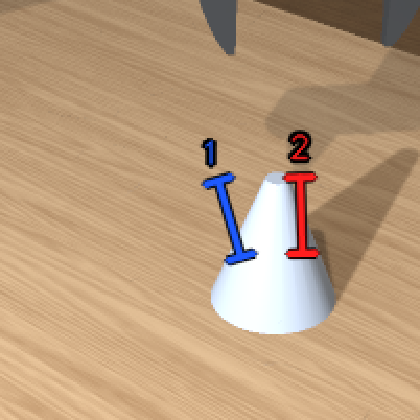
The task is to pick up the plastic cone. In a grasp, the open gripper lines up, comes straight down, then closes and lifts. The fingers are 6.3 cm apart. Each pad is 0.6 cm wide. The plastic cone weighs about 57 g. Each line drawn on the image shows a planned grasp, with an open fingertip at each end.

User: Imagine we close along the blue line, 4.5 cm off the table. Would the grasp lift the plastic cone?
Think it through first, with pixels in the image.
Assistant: Open fingertips: (218, 180) and (240, 256)
Way in: clear.
Between the pads: nothing. They close 0.6 cm to the side of it.
Answer: No
